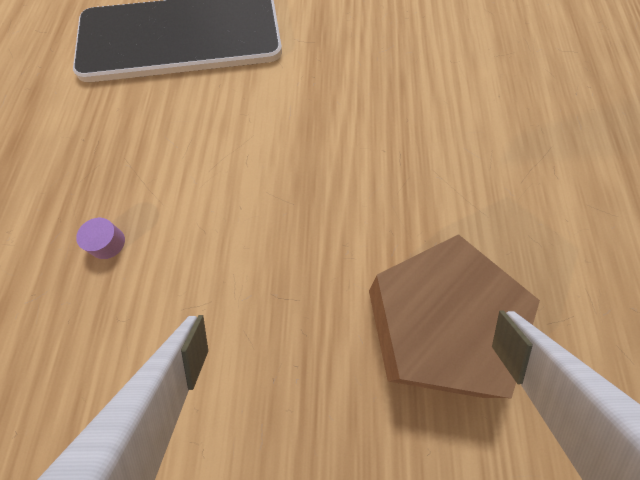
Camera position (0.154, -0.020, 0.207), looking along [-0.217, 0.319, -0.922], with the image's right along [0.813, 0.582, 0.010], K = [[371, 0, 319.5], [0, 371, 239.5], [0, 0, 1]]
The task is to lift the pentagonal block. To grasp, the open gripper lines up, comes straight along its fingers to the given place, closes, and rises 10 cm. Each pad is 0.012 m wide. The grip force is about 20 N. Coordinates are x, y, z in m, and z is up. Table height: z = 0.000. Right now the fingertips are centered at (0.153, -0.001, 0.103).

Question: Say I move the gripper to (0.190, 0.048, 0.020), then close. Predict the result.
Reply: It's held firmly, and lifts cleanly.

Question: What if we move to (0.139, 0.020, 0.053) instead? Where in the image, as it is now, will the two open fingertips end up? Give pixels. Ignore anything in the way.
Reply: (246, 291) and (435, 288)

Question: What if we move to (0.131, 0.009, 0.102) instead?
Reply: (176, 262) and (443, 259)

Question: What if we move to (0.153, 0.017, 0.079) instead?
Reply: (258, 301) and (487, 298)

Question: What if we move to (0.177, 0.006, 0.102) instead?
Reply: (294, 365) and (588, 360)
